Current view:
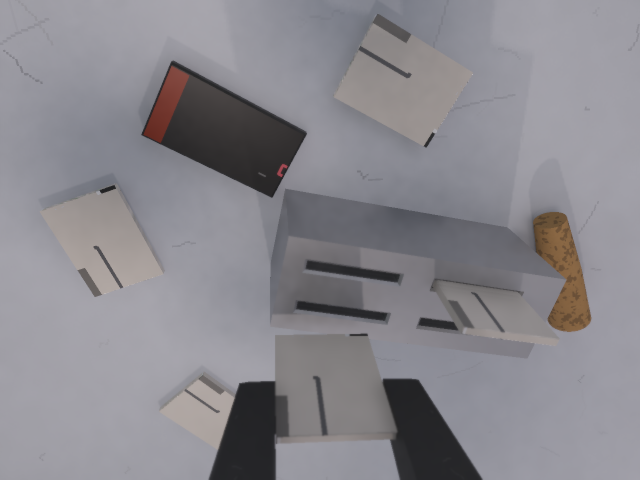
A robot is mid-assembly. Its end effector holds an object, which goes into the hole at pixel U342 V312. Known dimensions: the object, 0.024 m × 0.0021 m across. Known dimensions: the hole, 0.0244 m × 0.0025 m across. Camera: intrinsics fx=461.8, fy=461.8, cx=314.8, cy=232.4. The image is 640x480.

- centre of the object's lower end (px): [321, 337]
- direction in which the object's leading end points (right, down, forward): [-0.09, -0.42, 0.90]
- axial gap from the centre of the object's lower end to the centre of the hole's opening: 4 mm
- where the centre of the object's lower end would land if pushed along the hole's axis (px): [320, 328]
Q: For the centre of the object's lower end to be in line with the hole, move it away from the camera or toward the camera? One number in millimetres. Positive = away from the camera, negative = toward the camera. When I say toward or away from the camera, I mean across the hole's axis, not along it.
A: -4
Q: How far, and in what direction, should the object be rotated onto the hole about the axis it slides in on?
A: 9 degrees clockwise
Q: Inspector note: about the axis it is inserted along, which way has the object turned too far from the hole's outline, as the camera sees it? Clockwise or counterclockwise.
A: counterclockwise
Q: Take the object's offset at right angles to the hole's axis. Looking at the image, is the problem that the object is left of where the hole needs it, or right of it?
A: It's left of it.
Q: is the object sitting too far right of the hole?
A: no
